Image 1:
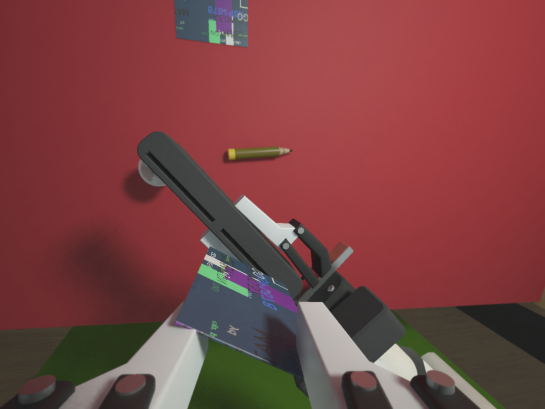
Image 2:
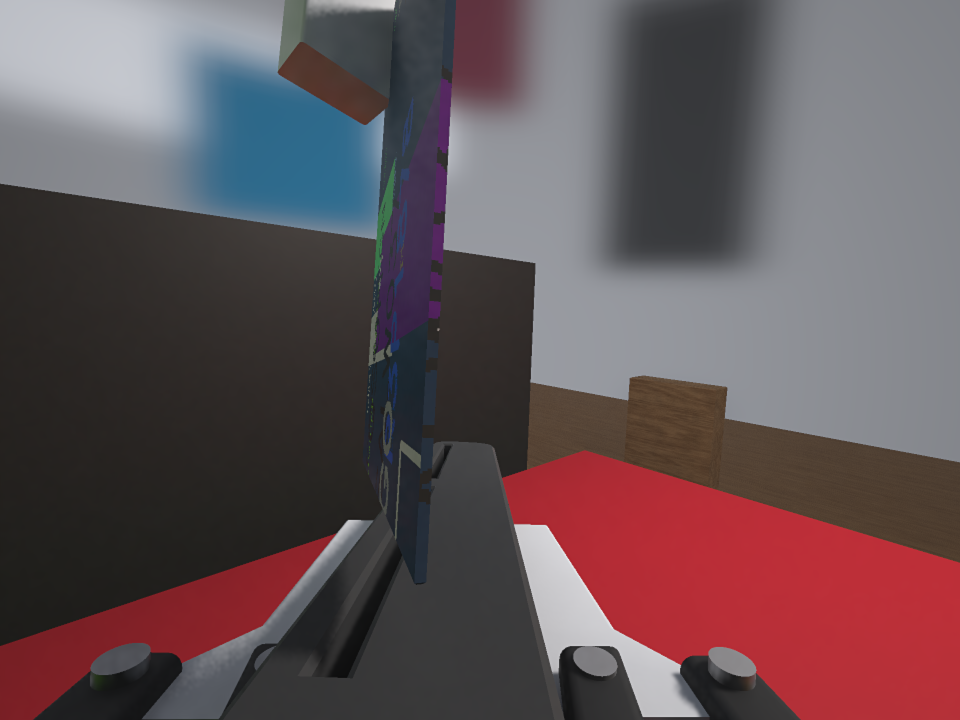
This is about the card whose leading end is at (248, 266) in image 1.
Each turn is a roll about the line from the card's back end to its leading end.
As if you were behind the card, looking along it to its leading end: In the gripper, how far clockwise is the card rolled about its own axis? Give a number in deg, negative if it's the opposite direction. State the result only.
27.2
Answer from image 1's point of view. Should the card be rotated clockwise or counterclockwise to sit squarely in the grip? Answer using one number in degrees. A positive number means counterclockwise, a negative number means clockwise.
27.2
